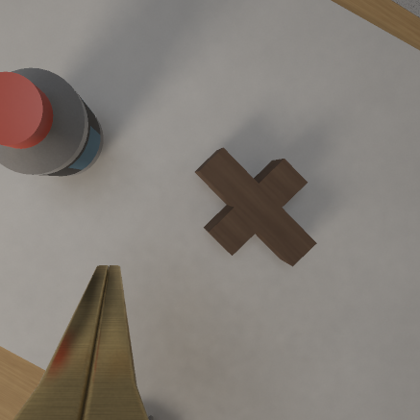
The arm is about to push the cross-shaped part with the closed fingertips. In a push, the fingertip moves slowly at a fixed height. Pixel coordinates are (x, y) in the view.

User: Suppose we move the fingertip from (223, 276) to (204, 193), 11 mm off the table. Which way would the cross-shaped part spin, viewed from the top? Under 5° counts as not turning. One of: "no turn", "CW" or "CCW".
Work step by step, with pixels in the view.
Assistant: In the view, it goes mostly up.
The center of mass is at (252, 206).
The push's line passes left of the center of mass.
Pushing up, left of the center of mass, turns it clockwise.
Answer: CW
